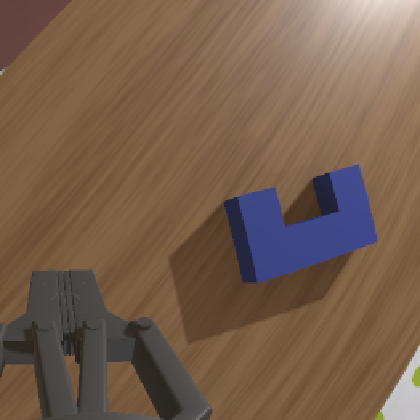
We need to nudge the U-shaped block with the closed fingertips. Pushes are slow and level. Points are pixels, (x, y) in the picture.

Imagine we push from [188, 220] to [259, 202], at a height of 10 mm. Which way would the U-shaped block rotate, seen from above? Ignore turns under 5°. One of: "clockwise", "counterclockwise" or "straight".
clockwise

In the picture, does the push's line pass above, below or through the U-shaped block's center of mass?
Above it

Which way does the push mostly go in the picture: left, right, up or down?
right
